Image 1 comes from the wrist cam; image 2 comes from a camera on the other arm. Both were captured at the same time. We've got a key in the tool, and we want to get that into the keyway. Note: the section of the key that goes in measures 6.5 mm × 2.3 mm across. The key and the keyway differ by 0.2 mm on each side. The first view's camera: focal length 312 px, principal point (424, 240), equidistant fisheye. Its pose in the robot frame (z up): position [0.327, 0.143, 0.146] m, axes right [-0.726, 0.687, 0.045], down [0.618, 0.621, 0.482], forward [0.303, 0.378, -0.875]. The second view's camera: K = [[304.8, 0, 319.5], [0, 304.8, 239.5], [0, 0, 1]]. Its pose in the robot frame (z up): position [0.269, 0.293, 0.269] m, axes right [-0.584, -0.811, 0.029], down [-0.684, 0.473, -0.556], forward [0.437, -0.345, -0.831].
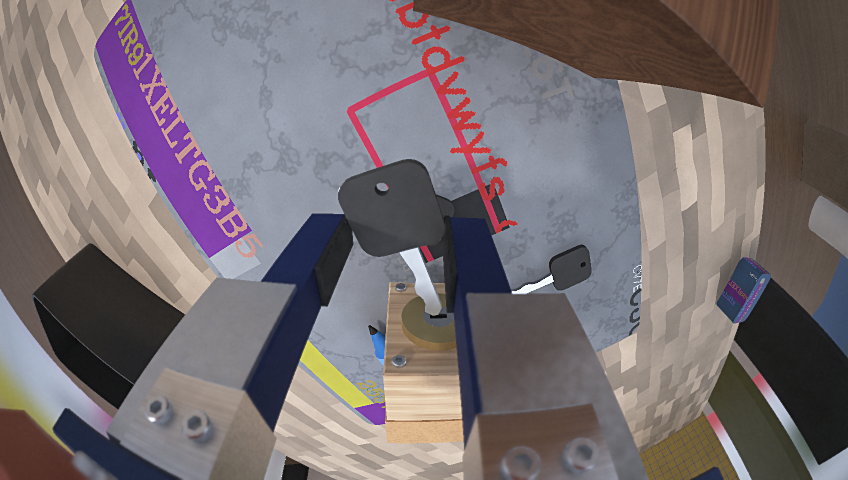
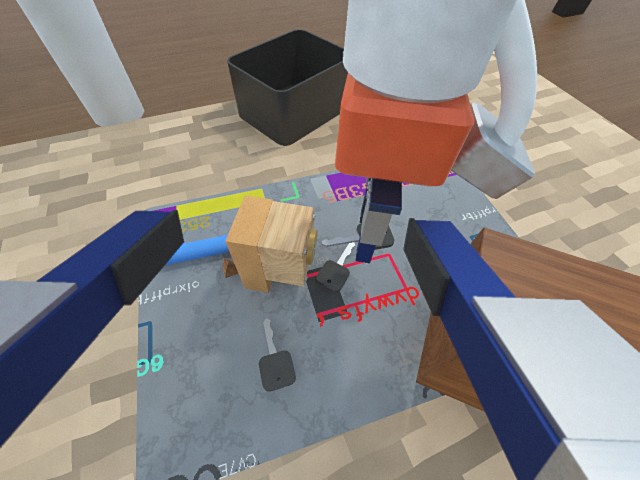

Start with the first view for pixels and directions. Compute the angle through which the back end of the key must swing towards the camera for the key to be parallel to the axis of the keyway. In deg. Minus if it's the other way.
-6

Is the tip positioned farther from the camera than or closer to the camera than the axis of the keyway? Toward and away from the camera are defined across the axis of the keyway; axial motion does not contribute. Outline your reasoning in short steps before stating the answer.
The first view: tip at (435, 312), keyway at (438, 316)
The second view: tip at (322, 243), keyway at (314, 247)
Let g be the gap along the axis, d the offset away from the first view's camera, and s the offset to the right in the first view
s ≈ -1.2 mm
In the first view it looks 1.1 mm out along the axis: 0.74 g + 0.68 d = 1.1
In the second view it looks 5.8 mm out along the axis: 1.0 g + 0.07 d - 0.06 s = 5.8
Solving: g = 6.1 mm, d = -5.0 mm
So: Closer

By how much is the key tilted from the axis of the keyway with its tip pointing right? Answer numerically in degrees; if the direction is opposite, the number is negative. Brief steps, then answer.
Tip at (435, 312)
50 mm back along its center line: (386, 196)
If it were straight, that would be at (446, 184)
The difference has a component of 57.8 px left
At about 3.43 px/mm, that's 57.8 / 3.43 = 16.9 mm
Its back end leans asin(16.9 / 50) = 20° that way, so its tip points right
So: 20

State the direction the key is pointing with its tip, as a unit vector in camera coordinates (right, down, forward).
[0.30, 0.80, 0.52]

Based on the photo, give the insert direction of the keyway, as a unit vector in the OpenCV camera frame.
[-0.04, 0.88, 0.48]

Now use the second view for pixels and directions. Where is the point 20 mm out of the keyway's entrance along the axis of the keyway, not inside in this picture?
(338, 251)

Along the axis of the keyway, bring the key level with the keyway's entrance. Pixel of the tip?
(314, 242)

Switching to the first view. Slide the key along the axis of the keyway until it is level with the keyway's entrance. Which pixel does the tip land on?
(434, 324)
